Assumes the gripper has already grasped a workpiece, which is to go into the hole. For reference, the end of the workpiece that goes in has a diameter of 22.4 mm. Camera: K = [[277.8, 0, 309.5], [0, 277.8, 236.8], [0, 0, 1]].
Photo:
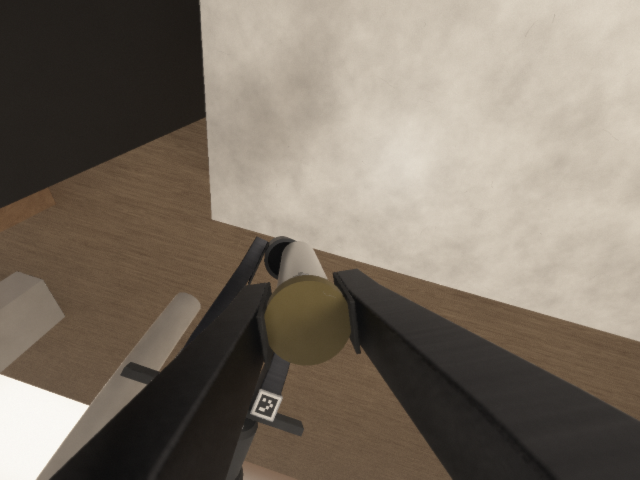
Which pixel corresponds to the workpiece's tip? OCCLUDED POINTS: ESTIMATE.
(298, 257)
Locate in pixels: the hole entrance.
(286, 259)
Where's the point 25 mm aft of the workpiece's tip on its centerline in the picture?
(299, 266)
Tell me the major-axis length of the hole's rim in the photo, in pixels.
36
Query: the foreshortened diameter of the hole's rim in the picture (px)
35
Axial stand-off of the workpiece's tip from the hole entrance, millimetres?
Unclear when looking along the axis: roughly 0 to 6 mm. A side view would settle it.
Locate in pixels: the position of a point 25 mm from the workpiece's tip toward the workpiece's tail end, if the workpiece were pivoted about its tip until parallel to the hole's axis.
(303, 262)
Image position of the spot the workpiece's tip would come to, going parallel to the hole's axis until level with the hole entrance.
(298, 257)
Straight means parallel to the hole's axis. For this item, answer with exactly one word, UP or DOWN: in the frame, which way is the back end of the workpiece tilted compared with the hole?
DOWN
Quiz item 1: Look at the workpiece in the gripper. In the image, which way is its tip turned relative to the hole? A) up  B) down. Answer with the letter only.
A
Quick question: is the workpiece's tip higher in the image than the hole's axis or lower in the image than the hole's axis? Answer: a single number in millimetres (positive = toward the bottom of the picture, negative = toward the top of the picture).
-1.5
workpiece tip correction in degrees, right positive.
-4
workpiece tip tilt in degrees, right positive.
4
